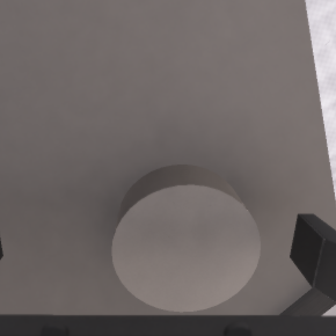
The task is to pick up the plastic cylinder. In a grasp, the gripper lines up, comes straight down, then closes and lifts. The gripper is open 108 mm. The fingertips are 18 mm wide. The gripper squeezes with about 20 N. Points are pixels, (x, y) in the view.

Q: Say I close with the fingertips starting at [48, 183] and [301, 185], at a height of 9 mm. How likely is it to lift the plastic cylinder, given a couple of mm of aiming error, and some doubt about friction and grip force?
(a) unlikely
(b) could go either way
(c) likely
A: b
